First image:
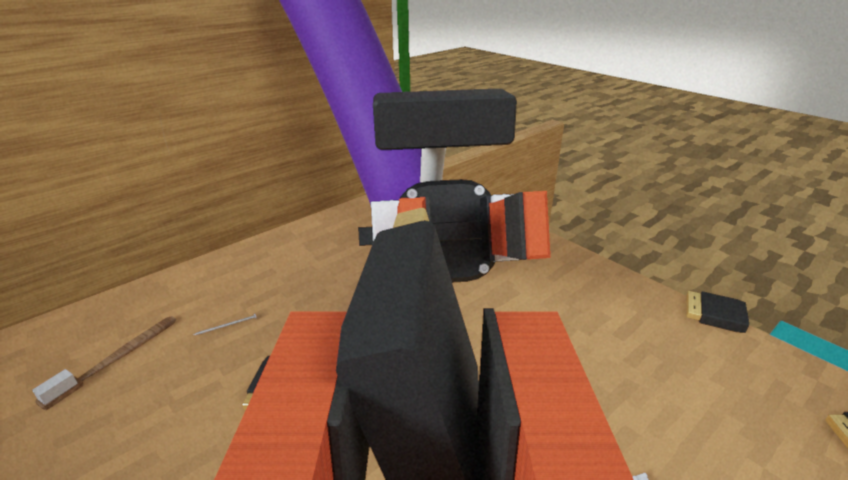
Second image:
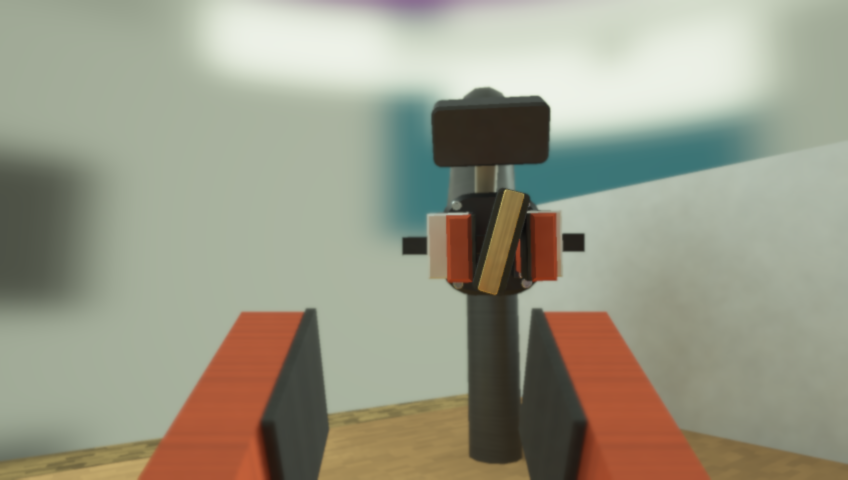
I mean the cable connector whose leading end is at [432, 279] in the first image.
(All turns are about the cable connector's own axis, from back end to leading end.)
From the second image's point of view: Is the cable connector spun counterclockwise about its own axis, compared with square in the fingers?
No
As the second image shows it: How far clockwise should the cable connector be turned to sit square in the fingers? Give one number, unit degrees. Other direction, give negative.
-16
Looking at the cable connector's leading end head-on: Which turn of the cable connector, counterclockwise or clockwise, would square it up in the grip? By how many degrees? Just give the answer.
16° counterclockwise
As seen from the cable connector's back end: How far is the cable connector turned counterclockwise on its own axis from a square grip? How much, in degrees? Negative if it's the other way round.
+16
